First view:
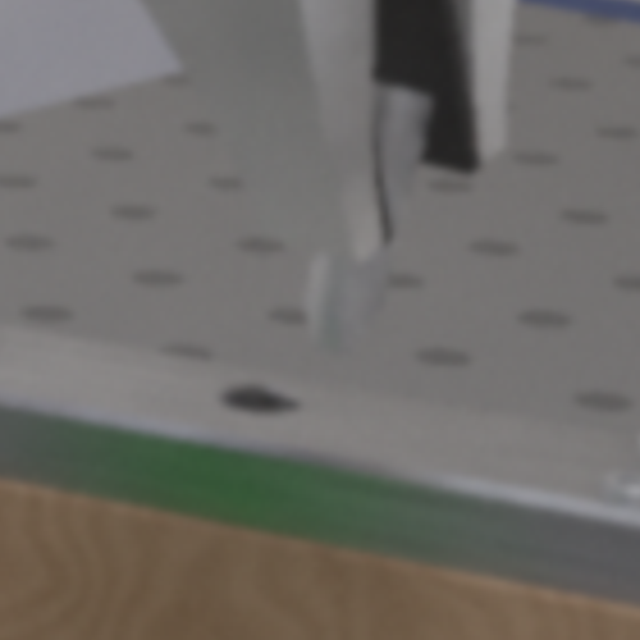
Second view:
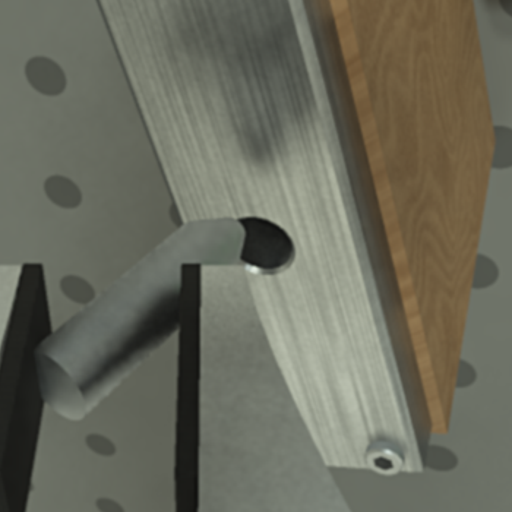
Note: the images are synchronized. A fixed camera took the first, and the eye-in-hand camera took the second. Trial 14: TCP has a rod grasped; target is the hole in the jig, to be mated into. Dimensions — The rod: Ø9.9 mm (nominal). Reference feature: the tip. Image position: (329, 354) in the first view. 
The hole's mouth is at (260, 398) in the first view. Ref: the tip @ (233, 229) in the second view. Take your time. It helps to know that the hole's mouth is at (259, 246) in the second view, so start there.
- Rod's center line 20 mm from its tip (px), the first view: (367, 204)
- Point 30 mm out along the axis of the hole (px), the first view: (269, 178)
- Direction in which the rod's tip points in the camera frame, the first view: [-0.24, 0.97, -0.01]
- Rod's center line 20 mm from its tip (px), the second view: (140, 311)
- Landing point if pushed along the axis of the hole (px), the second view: (250, 194)
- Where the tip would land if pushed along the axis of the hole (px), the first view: (326, 414)
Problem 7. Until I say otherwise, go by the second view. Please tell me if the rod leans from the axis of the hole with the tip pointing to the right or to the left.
Right
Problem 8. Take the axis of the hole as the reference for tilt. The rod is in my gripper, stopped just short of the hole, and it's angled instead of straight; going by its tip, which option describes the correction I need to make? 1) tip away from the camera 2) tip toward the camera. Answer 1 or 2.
1
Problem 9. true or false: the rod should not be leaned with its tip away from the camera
false
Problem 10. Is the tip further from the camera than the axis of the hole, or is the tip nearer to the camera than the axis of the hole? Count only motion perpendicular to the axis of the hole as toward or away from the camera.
Nearer
